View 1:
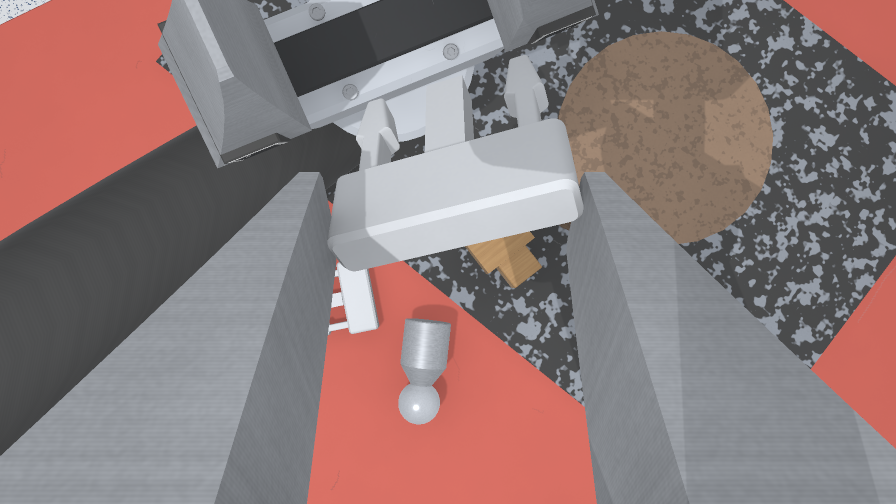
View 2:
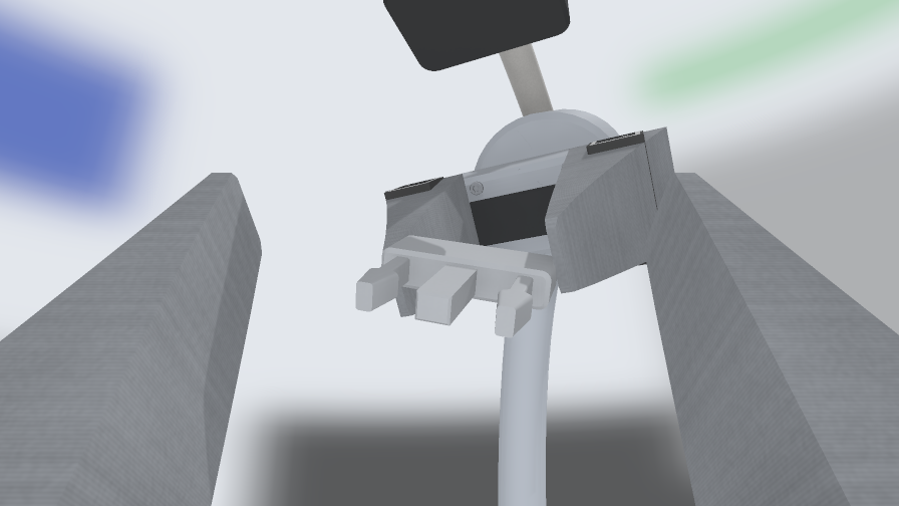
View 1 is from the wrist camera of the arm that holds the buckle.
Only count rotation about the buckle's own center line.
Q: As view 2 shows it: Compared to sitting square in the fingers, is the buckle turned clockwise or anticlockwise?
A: clockwise
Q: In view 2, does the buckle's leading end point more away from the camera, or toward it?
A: toward
